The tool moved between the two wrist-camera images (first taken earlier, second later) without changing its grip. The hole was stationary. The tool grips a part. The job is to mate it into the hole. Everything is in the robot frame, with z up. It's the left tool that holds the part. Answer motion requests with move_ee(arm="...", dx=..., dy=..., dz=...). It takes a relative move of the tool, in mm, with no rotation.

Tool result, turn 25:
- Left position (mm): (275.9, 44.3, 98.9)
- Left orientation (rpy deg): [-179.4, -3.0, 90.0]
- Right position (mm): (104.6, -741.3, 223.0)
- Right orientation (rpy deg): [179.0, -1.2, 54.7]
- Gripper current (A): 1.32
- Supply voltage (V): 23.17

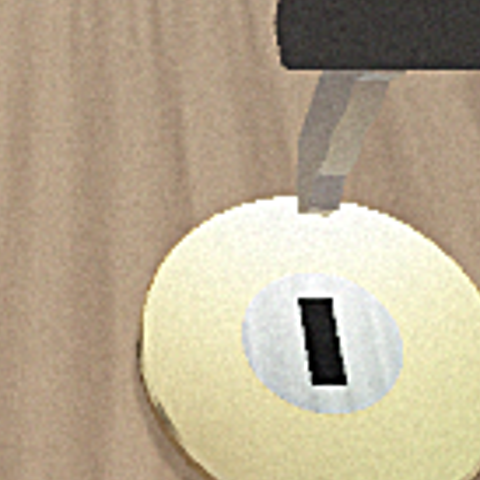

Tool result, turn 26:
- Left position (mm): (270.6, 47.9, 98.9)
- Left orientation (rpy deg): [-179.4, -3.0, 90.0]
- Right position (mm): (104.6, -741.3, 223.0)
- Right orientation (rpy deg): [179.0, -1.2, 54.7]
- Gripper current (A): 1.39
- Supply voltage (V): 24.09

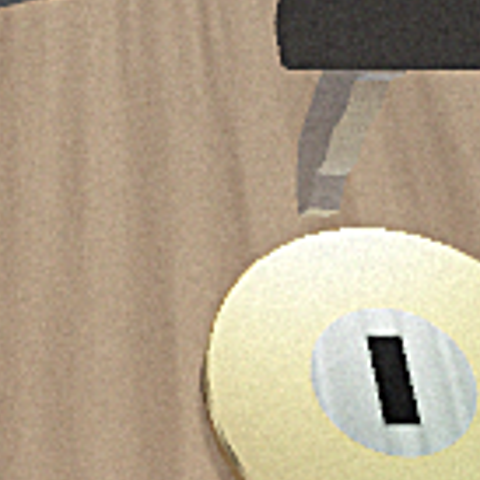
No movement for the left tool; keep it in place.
move_ee(arm="left", dx=0.0, dy=0.0, dz=0.0)
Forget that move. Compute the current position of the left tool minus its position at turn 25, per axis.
(-5.3, 3.6, 0.0)
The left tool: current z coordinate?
98.9
